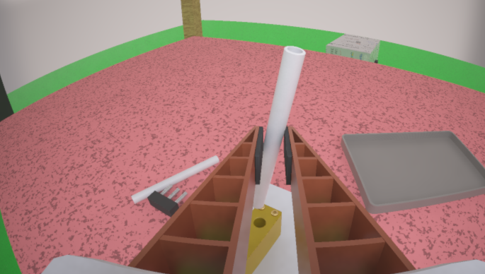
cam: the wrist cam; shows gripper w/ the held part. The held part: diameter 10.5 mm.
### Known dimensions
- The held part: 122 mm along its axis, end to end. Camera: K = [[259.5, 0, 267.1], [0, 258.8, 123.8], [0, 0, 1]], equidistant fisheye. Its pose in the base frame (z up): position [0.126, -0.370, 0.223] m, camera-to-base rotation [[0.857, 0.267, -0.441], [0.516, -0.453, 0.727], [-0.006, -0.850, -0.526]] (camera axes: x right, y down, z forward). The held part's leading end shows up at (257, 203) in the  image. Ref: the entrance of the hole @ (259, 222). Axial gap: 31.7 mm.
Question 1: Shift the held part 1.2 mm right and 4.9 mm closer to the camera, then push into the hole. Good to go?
No. That move goes the wrong way. Swing the held part's tail end 9.8 deg left and 6.3 deg farther from the camera, pivoting on its tip. Shift the held part 1.2 mm right and 4.9 mm farther from the camera. Then slide it straight in.
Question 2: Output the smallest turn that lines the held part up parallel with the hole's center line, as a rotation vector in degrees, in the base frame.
[0, -12, 0]
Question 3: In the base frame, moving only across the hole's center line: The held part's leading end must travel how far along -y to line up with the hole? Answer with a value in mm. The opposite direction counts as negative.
-4.7
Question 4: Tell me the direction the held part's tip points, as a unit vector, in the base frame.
[-0.20, -0.01, -0.98]
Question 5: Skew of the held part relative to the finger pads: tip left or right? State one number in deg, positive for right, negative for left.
-10.3
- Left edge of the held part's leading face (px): (250, 202)
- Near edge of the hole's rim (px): (260, 227)
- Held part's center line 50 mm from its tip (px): (268, 158)
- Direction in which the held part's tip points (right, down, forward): [-0.17, 0.78, 0.60]
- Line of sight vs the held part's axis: 35.7 deg
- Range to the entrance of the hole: 22.9 cm
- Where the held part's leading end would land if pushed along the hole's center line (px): (258, 226)
